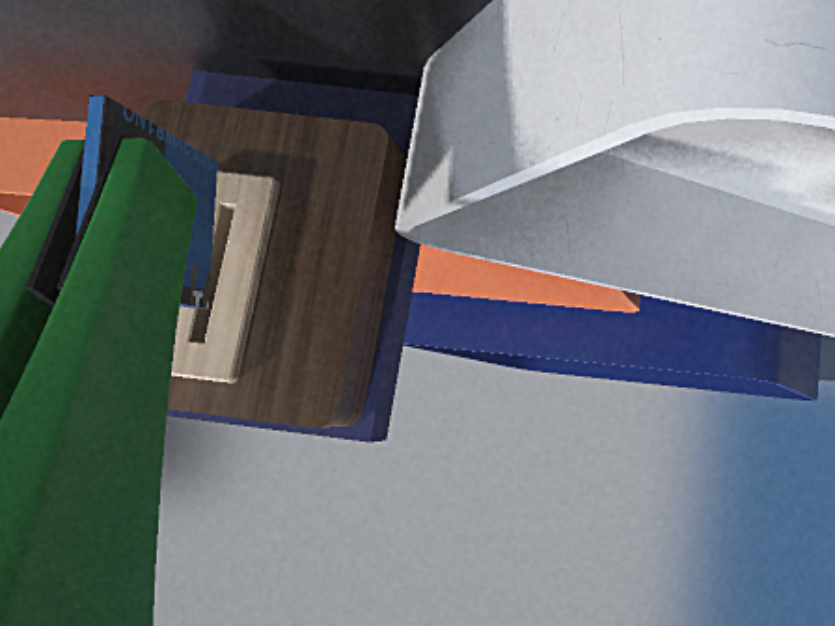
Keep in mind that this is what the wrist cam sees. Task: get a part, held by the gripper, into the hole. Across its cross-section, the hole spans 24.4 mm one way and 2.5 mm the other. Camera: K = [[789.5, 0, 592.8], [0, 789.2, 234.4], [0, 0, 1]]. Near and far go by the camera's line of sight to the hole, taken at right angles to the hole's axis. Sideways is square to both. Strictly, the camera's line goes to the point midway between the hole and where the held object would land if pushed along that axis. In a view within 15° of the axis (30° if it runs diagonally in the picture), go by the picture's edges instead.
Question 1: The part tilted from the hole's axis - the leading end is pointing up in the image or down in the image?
Up
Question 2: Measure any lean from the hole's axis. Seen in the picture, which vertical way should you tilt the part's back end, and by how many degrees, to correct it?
Up, 2°
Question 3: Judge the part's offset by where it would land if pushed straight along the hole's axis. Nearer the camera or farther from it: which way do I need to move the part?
Farther from it.
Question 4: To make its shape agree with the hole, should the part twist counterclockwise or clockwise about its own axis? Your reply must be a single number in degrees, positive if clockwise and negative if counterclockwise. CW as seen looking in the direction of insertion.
+8
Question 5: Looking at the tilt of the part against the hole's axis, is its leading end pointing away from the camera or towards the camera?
Away
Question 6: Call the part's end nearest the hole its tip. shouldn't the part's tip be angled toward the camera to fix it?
yes
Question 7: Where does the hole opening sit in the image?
(212, 271)
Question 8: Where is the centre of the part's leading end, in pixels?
(207, 234)
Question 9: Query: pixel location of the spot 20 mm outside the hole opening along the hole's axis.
(147, 248)
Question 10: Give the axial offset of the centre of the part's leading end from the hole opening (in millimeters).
12.3 mm
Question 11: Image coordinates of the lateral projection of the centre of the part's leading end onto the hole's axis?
(174, 258)
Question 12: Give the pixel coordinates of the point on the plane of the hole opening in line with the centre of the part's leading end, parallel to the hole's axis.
(241, 249)
